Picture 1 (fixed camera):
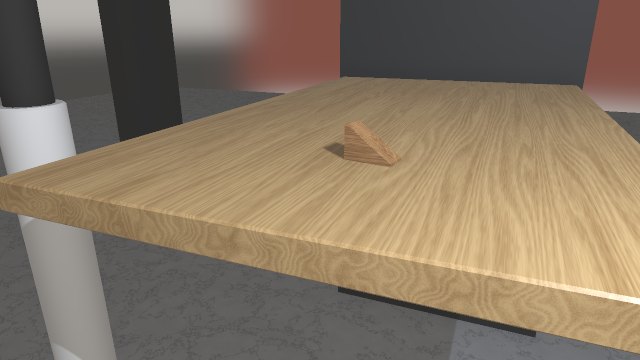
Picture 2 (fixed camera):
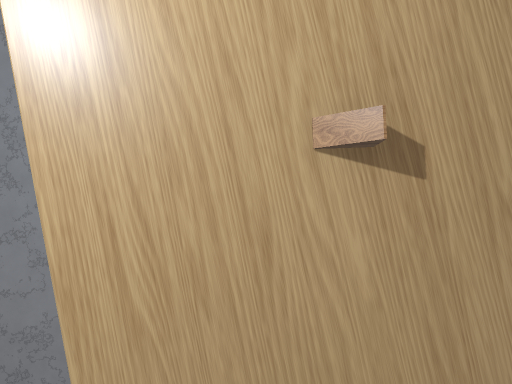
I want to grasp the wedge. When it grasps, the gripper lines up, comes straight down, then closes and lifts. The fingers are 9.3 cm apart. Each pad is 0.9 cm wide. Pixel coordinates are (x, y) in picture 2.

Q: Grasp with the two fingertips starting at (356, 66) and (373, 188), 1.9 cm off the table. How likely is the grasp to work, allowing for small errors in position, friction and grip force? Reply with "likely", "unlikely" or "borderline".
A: likely
